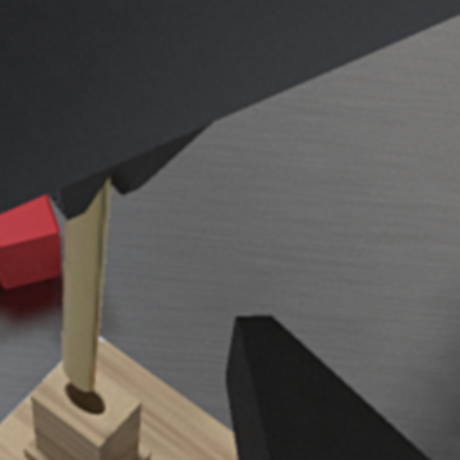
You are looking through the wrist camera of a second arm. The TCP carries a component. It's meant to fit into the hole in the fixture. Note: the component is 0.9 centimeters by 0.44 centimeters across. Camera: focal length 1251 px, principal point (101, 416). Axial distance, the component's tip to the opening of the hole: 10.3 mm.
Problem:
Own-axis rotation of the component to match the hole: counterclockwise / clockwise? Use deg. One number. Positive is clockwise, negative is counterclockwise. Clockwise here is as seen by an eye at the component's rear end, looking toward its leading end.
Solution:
-11
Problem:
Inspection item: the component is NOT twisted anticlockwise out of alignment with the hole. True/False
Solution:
True
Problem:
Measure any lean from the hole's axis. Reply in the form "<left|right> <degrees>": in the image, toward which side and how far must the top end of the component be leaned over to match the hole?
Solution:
left 2
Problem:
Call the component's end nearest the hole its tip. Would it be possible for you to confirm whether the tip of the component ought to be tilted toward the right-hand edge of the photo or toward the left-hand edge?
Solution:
It ought to be tilted toward the right-hand edge.
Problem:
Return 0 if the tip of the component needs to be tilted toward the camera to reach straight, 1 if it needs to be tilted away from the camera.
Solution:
0
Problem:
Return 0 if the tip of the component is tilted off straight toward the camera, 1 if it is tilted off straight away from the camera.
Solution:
1
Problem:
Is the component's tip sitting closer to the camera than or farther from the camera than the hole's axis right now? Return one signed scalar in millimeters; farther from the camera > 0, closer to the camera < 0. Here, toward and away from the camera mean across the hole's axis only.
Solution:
0
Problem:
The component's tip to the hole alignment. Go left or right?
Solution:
Right
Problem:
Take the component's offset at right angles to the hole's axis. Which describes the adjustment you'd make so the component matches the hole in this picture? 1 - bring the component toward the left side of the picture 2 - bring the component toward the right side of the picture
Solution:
2
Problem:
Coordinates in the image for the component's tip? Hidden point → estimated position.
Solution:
(78, 376)
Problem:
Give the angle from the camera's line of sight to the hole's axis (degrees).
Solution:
28 deg
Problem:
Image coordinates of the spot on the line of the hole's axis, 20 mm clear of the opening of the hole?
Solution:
(85, 349)
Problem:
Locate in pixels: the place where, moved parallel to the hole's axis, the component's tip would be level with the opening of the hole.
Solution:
(79, 400)
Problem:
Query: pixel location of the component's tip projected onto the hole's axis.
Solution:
(85, 374)
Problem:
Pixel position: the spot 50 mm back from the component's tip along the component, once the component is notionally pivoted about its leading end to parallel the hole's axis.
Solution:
(73, 226)
